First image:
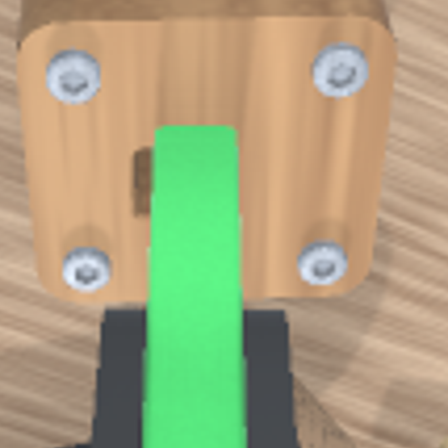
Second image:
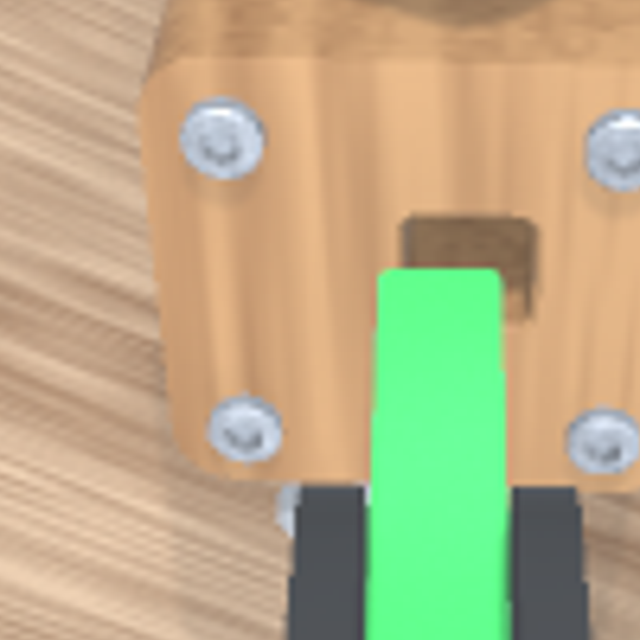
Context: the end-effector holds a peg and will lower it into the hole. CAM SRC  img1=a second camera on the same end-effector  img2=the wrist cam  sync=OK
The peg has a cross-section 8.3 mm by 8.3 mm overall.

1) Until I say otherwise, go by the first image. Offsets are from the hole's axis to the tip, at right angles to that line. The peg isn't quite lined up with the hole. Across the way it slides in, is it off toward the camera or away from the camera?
toward

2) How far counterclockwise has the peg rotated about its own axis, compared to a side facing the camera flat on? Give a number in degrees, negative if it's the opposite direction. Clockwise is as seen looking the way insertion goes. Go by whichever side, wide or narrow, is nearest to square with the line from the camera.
0

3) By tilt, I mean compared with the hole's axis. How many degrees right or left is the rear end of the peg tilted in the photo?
3° left.
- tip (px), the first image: (195, 160)
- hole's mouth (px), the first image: (177, 184)
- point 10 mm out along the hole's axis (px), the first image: (180, 246)
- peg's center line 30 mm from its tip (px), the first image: (194, 368)
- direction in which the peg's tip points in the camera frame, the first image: [0.01, -0.72, 0.69]
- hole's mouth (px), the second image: (467, 275)
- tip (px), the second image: (439, 319)
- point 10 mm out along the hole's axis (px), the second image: (461, 369)
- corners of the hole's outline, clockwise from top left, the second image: (402, 218), (535, 222), (530, 329), (403, 325)
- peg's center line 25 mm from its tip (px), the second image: (438, 576)
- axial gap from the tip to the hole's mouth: 0.5 mm
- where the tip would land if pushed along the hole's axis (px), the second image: (439, 314)
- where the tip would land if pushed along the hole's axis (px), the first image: (195, 157)
